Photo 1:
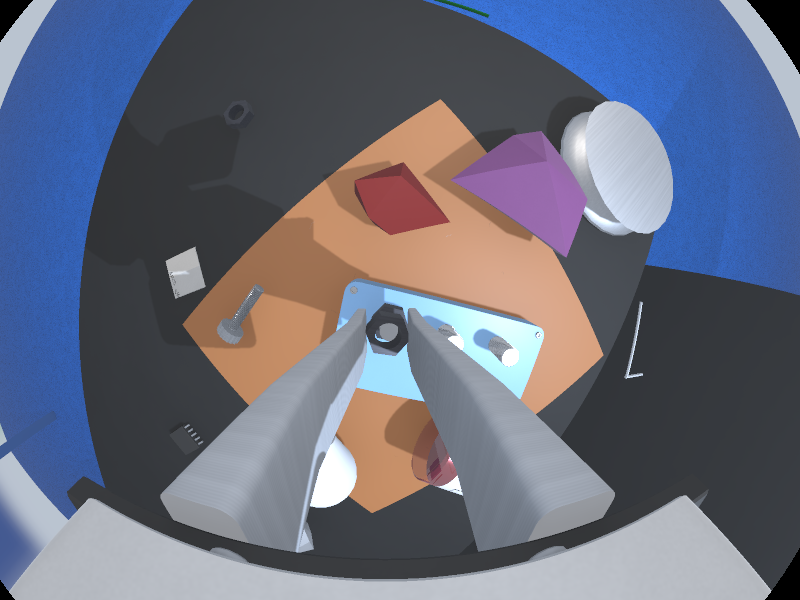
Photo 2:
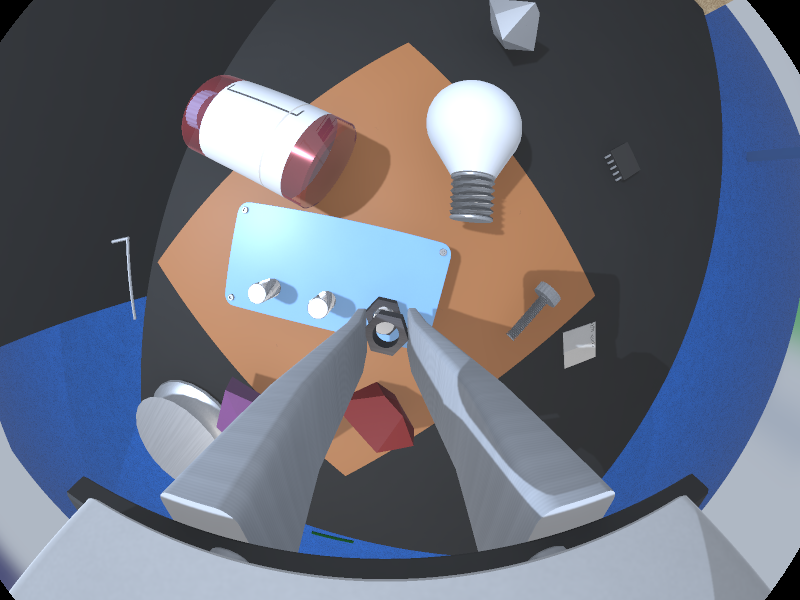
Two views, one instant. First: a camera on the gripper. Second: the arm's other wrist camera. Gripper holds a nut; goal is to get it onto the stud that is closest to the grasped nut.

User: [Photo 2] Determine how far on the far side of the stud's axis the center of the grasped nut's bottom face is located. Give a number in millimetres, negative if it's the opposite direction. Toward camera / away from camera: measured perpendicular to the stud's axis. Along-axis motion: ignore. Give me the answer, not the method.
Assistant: 1.7
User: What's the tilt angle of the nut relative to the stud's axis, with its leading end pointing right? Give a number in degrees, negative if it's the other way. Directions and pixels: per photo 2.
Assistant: 8
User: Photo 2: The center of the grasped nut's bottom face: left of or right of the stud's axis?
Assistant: Right
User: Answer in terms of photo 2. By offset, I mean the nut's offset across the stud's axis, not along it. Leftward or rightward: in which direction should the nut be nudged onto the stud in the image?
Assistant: Leftward
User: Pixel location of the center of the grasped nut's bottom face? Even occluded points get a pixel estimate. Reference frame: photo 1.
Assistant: (385, 330)
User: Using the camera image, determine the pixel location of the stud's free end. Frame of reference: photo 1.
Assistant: (390, 331)
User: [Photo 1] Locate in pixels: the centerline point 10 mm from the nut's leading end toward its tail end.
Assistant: (388, 336)
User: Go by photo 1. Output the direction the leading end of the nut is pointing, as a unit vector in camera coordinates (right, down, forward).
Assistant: [-0.15, -0.22, 0.96]
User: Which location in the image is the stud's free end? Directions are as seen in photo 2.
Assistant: (383, 324)
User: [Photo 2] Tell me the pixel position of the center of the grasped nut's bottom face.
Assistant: (388, 329)
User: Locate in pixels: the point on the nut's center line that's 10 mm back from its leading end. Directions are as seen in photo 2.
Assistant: (385, 335)
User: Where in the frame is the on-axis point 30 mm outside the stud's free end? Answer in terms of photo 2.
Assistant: (382, 342)
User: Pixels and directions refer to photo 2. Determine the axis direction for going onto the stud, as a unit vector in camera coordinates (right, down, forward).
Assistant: [-0.01, -0.22, 0.98]
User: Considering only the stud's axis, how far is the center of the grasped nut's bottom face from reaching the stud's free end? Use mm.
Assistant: 4.1 mm
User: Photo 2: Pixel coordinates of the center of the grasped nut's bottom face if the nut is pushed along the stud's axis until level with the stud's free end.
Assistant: (388, 327)
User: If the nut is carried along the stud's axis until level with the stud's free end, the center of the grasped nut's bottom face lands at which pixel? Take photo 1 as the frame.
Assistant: (385, 328)
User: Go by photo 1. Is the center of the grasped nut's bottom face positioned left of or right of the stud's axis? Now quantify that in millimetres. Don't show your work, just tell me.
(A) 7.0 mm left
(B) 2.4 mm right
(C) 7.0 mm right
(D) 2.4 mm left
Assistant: D
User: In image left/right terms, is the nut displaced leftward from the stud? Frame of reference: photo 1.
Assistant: Yes
